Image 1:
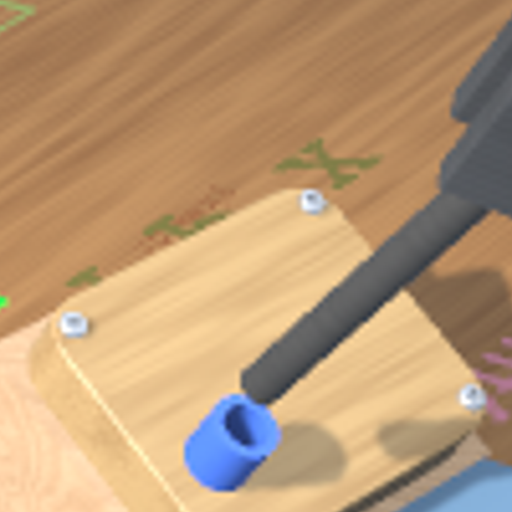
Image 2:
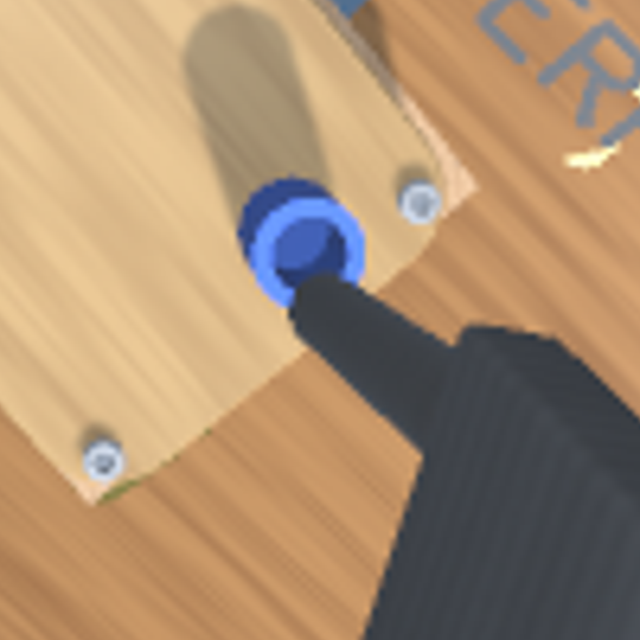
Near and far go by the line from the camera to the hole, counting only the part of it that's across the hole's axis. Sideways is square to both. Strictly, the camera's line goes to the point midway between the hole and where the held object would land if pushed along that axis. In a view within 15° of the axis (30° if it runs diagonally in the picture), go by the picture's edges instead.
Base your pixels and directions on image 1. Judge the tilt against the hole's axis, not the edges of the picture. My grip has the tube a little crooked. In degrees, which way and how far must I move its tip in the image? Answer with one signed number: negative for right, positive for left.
-5.5°

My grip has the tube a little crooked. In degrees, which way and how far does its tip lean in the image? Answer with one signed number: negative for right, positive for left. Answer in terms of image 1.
5.5°

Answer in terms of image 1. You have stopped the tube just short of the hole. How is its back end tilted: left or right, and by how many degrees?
Right, 5.5°

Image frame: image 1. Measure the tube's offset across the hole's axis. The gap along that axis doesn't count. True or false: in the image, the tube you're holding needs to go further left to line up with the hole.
False

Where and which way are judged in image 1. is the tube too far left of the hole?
yes
